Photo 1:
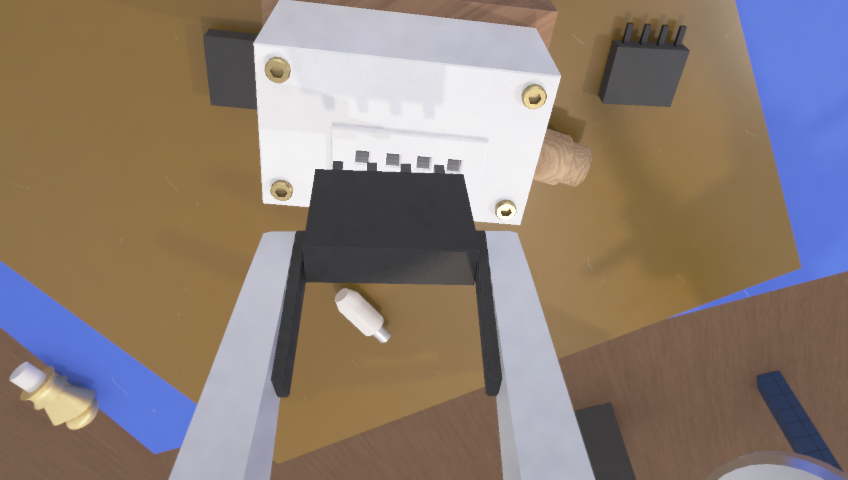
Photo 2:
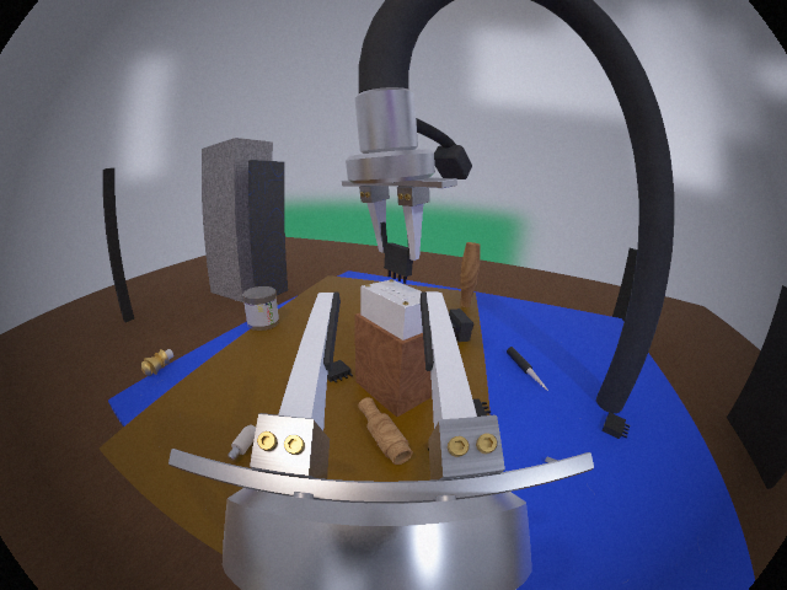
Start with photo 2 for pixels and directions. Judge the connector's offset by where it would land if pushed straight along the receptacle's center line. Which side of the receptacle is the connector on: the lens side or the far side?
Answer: the far side

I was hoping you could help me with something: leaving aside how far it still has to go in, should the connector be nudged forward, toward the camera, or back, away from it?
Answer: forward

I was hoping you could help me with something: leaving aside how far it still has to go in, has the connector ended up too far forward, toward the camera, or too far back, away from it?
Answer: back

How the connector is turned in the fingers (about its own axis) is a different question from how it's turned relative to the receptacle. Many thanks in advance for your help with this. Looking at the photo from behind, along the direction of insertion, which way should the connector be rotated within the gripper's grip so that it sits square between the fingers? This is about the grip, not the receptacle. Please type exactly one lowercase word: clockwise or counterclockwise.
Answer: counterclockwise

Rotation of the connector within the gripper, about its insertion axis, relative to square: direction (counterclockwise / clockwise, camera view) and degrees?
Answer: clockwise, 4°

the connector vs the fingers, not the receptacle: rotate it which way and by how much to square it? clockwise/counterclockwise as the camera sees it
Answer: counterclockwise, 4°

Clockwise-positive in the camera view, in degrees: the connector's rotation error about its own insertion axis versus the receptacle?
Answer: -2°

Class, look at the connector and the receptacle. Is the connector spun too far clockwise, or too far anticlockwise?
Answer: anticlockwise

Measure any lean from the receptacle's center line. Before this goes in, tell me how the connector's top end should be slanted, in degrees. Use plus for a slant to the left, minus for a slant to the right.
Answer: +2°

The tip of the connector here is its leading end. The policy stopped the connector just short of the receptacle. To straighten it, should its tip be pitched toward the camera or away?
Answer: Its tip should be pitched toward the camera.

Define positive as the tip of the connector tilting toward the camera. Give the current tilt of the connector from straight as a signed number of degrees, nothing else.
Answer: -2

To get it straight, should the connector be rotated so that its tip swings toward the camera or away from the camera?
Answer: Toward the camera
